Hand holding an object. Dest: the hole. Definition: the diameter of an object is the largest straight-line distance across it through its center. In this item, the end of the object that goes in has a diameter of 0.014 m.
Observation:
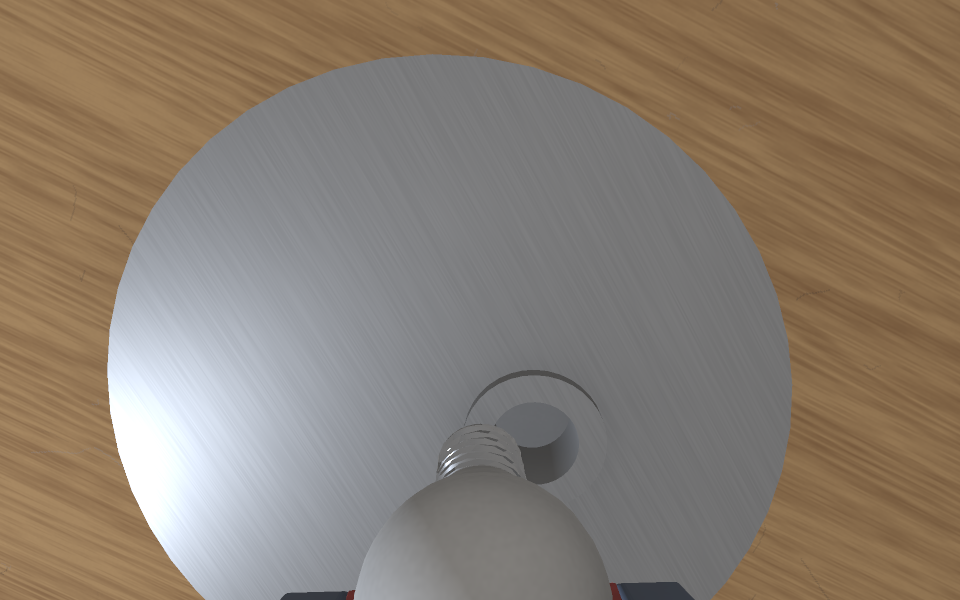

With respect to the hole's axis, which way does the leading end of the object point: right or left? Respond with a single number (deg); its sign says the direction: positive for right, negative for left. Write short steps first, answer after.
Leading end at (480, 461)
20 mm back along its center line: (481, 541)
If it were straight, that would be at (470, 539)
The difference has a component of 11.6 px right
At about 7.97 px/mm, that's 11.6 / 7.97 = 1.5 mm
Its back end leans asin(1.5 / 20) = 4° that way, so its leading end points left
So: -4
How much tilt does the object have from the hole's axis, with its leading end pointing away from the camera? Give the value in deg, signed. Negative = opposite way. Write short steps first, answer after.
Leading end at (480, 461)
20 mm back along its center line: (481, 541)
If it were straight, that would be at (470, 539)
The difference has a component of 1.2 px farther from the camera
At about 7.14 px/mm, that's 1.2 / 7.14 = 0.2 mm
Its back end leans asin(0.2 / 20) = 1° that way, so its leading end points closer to the camera
So: -1
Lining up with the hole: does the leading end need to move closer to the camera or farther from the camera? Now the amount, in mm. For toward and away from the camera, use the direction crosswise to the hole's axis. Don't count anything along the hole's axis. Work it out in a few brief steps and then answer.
Leading end at (480, 461), hole at (534, 444)
Gap along the axis ≈ 5.7 mm
Pushed straight in, it lands at (482, 445)
Its miss has a component of 2.7 px farther from the camera
Scale that way ≈ 5.36 px/mm
Offset = 2.7 / 5.36 = 0.5 mm
So: Closer, 0.5 mm
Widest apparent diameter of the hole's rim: 89 px
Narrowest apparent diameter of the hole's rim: 82 px
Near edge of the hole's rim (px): (535, 402)
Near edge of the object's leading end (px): (480, 422)
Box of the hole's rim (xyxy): [490, 402, 578, 484]
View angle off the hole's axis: 26°
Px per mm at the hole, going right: 5.8
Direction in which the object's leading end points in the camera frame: [-0.02, -0.19, 0.98]
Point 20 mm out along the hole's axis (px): (540, 512)
